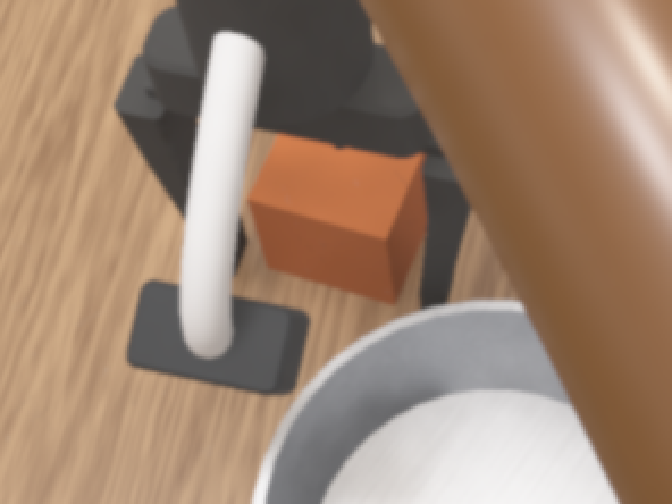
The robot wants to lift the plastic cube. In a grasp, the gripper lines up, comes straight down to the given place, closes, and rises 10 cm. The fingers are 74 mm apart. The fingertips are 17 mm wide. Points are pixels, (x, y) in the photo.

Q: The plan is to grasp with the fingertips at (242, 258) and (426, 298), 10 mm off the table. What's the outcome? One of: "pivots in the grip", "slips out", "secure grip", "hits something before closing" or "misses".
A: secure grip
